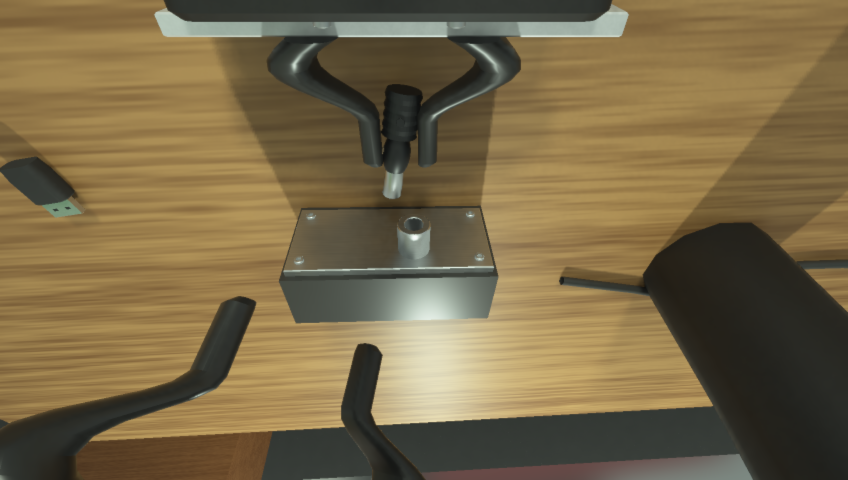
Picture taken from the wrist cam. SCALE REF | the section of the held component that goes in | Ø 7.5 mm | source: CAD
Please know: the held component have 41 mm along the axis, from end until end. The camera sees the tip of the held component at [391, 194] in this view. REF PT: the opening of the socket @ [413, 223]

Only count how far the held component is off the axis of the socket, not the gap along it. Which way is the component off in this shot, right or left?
It's off to the left.

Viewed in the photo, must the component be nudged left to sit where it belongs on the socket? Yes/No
No

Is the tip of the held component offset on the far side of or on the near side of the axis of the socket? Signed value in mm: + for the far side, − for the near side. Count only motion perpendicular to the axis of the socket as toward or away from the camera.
+6

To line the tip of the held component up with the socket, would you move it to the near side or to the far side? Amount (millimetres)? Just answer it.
6 mm to the near side

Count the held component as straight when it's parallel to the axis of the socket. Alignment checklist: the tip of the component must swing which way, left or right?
right

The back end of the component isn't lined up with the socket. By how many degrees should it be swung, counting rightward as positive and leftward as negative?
-8.2°

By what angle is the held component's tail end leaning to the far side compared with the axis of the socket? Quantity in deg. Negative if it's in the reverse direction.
+5.0

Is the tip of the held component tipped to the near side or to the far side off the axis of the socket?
near side

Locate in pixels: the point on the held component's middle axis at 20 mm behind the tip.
[397, 148]

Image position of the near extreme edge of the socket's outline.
[414, 230]

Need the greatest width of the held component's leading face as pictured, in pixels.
18

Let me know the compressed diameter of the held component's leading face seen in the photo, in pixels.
10

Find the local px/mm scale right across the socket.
2.4

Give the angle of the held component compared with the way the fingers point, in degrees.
10.0

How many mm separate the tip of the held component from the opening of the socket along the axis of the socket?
12 mm

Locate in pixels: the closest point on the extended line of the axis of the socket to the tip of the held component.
[413, 202]

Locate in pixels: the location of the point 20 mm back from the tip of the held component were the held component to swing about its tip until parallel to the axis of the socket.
[389, 150]

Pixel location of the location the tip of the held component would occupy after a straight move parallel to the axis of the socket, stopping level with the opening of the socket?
[392, 215]
